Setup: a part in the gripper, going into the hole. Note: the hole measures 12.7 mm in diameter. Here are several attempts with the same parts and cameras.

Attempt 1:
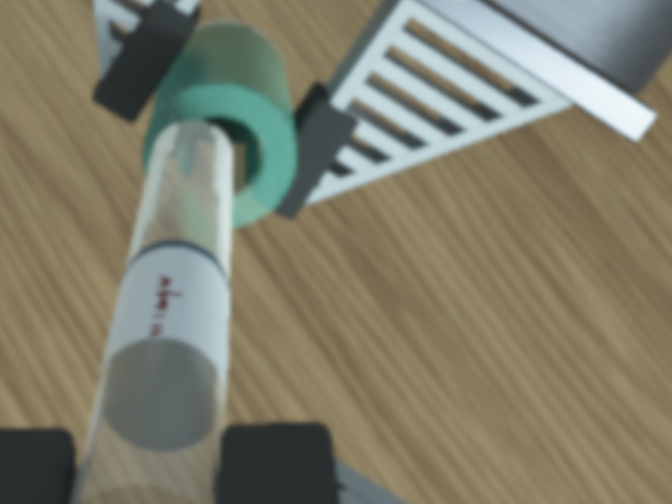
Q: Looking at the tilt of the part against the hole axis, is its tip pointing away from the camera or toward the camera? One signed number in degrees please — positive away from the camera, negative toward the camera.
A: 0.0

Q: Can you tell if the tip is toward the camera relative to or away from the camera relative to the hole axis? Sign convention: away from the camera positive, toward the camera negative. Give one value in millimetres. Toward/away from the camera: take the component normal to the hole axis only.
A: -2.0

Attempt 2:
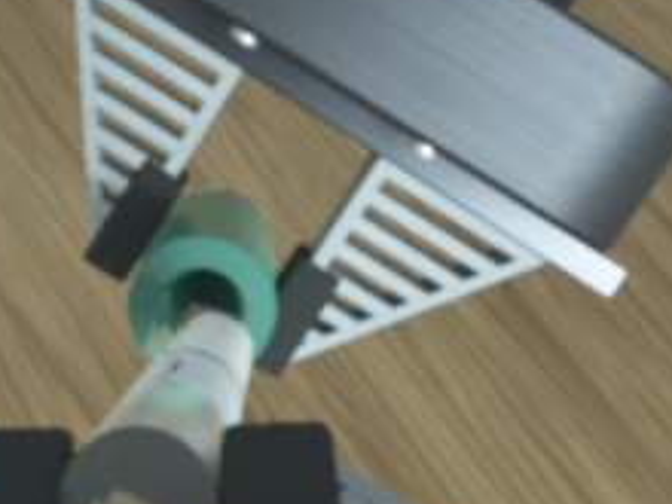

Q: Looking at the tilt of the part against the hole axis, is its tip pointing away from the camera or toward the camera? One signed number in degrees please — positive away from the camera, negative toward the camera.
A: +10.0

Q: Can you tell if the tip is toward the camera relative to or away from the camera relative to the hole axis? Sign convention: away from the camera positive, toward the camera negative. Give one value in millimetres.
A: +3.1
